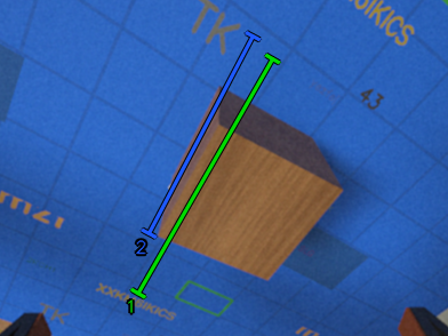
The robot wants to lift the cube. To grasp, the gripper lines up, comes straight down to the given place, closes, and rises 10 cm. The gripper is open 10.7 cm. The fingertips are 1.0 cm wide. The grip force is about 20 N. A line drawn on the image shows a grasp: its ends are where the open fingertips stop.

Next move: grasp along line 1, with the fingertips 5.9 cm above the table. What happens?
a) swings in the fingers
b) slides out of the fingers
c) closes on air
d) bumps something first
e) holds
c
